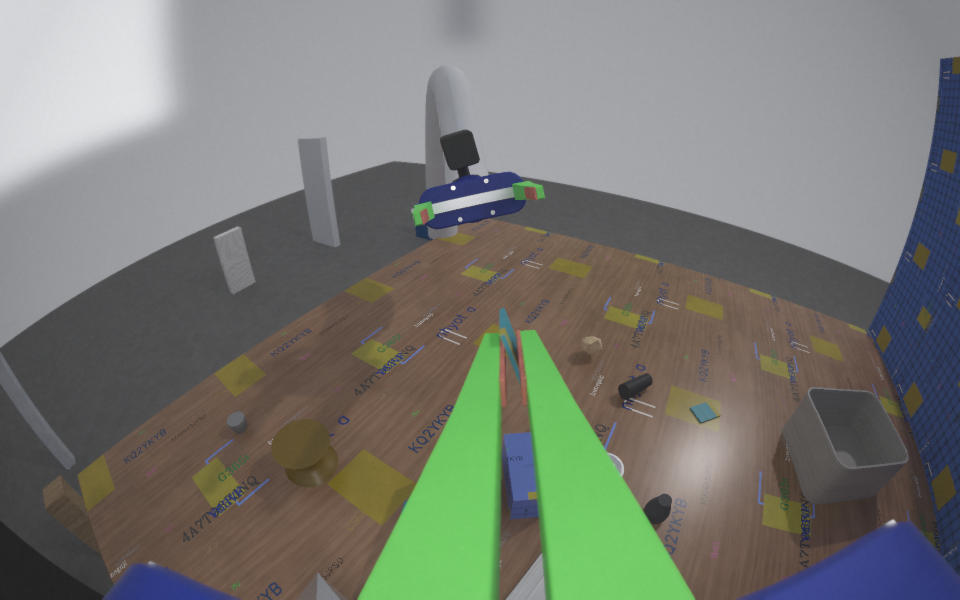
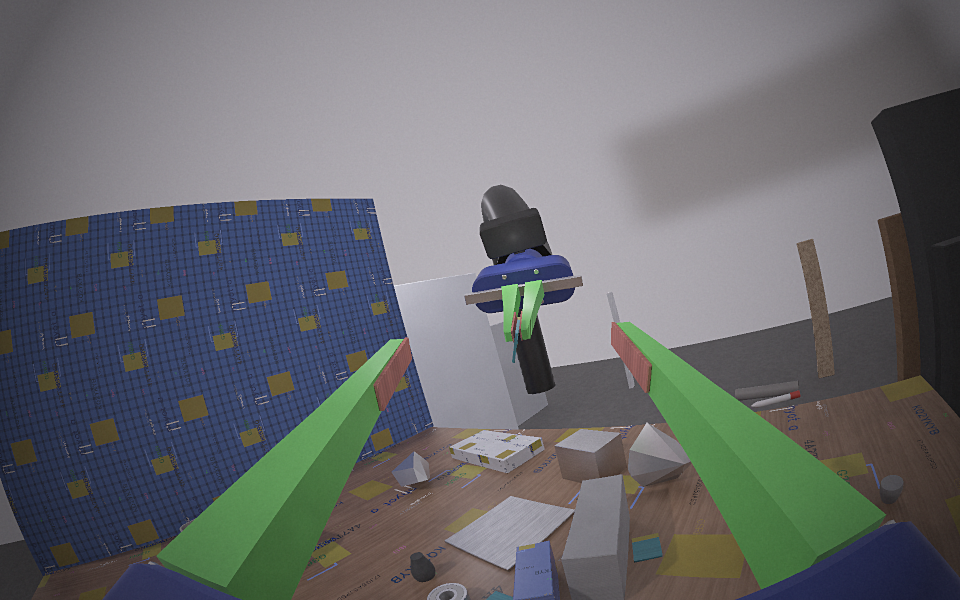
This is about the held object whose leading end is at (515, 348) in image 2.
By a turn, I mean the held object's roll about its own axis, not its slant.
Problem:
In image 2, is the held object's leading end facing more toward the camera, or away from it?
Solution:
Toward
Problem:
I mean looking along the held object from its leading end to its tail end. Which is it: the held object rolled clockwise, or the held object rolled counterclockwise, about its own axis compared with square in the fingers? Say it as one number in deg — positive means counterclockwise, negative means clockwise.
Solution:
-16
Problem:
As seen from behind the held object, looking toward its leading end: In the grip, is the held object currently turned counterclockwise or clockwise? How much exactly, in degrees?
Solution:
16° counterclockwise
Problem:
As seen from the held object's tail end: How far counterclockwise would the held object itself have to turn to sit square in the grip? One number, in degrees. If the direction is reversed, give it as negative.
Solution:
-16
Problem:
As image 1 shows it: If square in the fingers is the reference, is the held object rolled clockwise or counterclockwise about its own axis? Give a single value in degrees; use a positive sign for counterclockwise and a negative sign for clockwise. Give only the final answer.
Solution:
16
